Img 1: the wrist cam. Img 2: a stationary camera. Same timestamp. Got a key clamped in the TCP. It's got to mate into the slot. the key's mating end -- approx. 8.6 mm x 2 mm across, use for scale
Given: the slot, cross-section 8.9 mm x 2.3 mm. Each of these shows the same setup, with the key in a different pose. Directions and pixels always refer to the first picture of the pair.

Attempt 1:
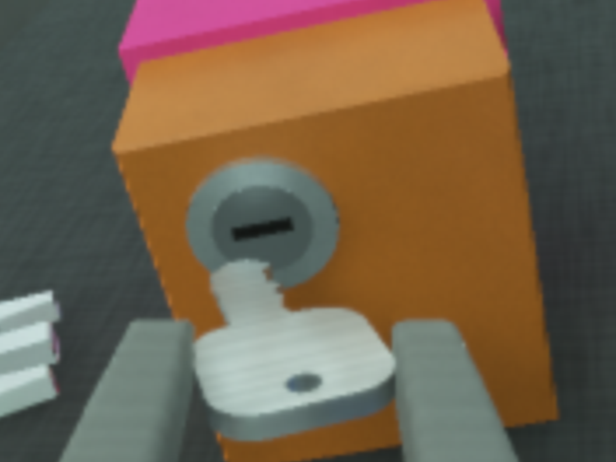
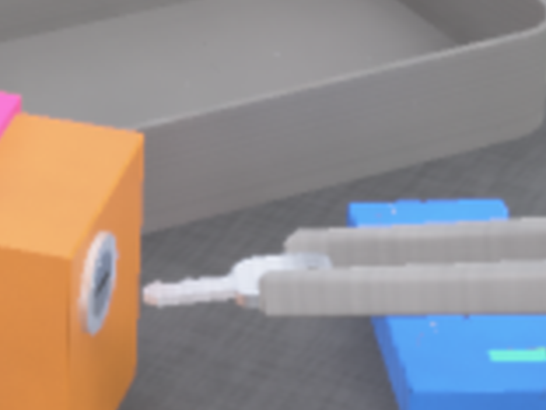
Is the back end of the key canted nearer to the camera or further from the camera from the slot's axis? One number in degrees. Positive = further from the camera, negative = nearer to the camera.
-14

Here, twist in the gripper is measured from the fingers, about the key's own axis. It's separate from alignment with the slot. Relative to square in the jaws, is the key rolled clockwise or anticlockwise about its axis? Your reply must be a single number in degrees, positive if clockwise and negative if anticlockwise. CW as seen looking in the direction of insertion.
-6

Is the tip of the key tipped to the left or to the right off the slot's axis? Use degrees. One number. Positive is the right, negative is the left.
-14
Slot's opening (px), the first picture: [262, 229]
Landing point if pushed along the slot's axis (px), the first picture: [242, 228]
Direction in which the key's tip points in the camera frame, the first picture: [-0.26, -0.32, 0.91]

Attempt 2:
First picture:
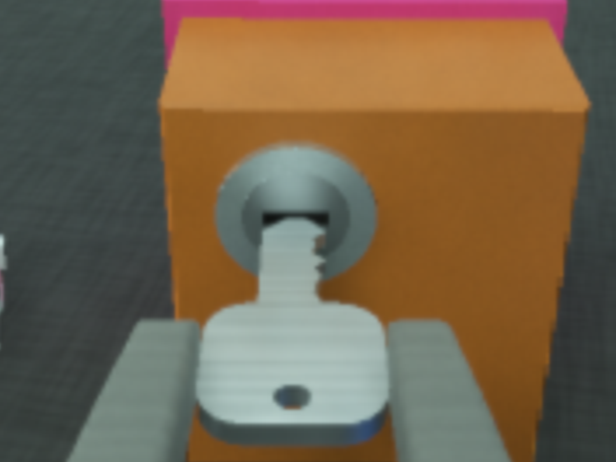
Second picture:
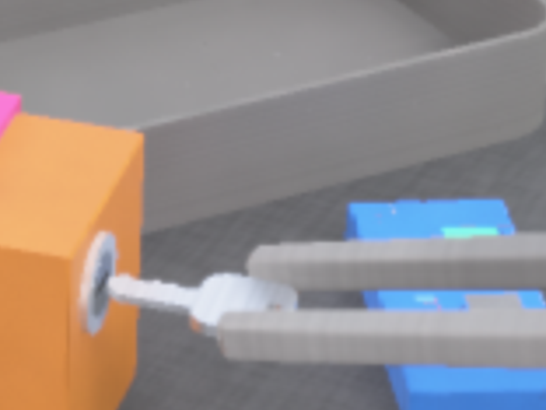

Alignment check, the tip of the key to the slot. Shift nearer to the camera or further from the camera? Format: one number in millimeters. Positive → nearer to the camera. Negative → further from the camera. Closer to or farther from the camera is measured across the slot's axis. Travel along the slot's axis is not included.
0.0

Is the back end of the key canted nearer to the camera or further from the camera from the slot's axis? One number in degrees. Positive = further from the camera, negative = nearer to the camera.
0

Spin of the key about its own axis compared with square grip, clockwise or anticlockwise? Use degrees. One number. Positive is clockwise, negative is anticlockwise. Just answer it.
0

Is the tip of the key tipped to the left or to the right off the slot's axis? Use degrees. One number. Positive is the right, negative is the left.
0
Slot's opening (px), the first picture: [295, 219]
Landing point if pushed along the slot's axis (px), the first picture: [295, 219]
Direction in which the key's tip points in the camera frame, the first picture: [0.00, -0.52, 0.85]

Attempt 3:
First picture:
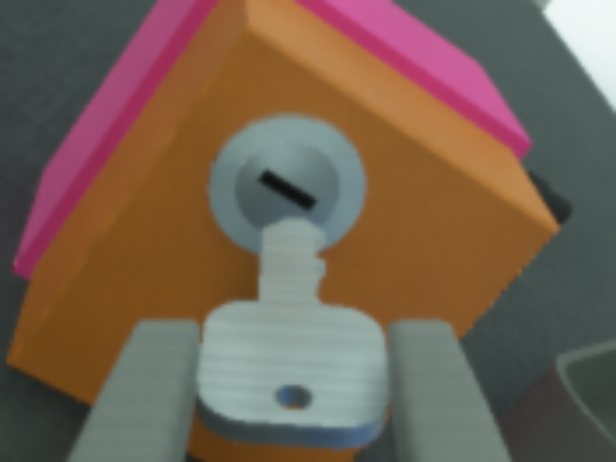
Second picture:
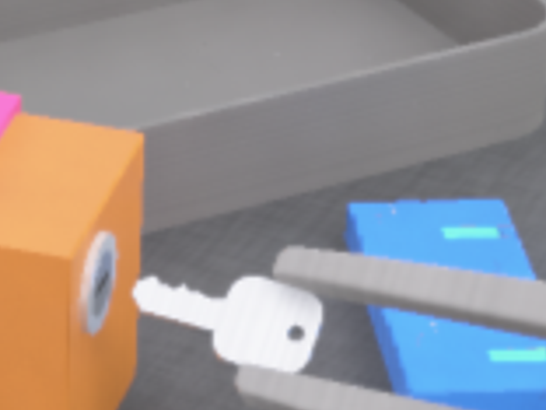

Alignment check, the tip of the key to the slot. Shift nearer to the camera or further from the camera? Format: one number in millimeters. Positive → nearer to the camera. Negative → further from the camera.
1.9

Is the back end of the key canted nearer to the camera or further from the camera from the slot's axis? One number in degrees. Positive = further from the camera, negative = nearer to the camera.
4

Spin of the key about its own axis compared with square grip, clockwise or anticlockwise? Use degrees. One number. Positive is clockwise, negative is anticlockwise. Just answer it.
5

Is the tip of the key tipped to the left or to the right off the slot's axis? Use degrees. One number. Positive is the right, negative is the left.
5
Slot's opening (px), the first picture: [287, 190]
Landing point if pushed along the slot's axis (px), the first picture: [292, 201]
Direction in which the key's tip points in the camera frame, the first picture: [0.00, -0.52, 0.85]

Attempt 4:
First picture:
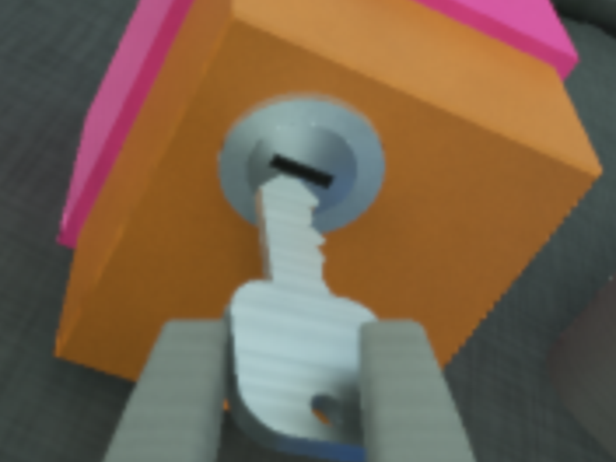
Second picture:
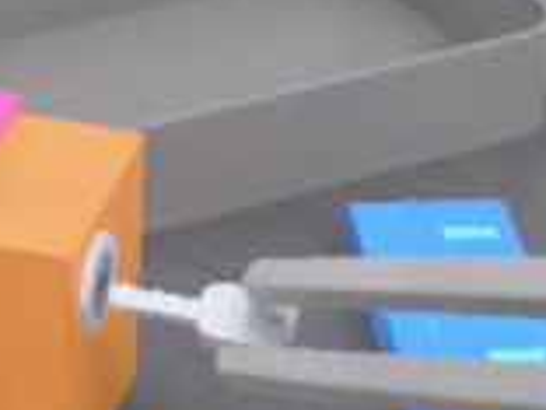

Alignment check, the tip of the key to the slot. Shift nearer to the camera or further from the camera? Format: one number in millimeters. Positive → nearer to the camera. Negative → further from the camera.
0.1

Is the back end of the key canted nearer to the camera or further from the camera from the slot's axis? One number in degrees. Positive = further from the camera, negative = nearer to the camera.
9

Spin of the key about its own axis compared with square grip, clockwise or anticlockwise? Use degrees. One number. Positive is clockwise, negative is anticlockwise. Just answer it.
26

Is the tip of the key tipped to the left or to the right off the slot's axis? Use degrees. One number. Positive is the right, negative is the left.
-4
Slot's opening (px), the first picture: [301, 171]
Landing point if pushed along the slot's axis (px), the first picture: [285, 172]
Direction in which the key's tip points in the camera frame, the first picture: [-0.12, -0.71, 0.69]

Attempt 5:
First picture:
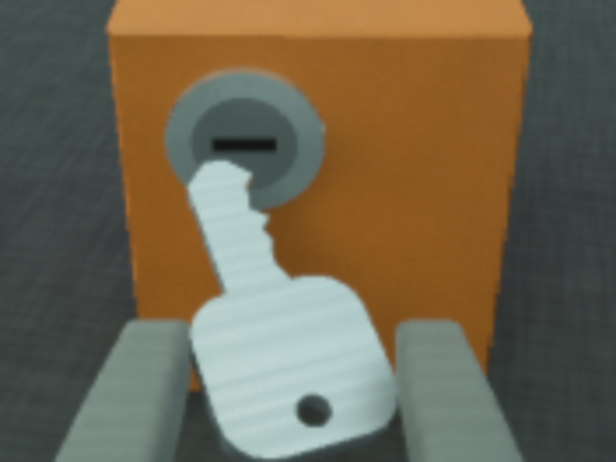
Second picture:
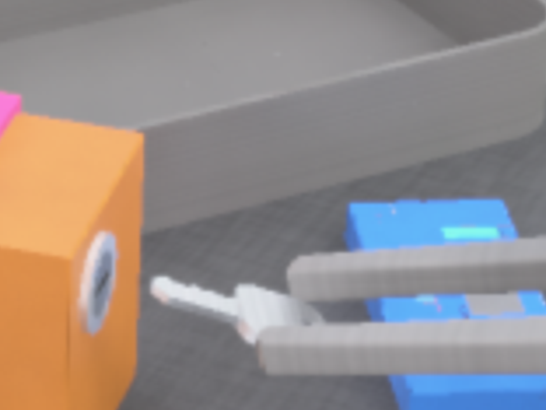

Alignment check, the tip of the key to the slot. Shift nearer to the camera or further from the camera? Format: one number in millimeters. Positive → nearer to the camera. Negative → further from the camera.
-3.4

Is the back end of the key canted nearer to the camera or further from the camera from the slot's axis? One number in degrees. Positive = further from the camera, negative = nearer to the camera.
19

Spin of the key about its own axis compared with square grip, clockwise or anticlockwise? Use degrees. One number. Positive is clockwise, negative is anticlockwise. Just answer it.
9

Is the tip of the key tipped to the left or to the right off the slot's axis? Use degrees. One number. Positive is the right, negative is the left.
-23
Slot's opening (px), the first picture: [244, 145]
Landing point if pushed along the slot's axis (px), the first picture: [220, 120]
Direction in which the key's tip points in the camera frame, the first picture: [-0.34, -0.77, 0.53]
